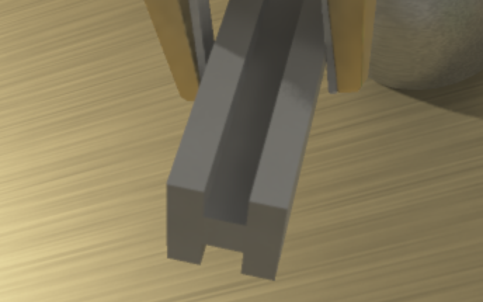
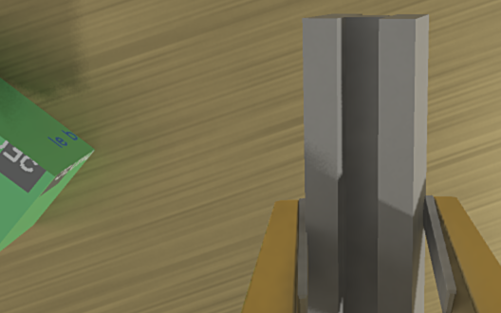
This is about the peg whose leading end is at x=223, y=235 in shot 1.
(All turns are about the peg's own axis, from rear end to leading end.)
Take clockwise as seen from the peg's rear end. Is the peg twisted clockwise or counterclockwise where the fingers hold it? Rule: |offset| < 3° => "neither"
counterclockwise
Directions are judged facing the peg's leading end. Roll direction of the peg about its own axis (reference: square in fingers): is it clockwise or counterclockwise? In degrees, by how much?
18° clockwise
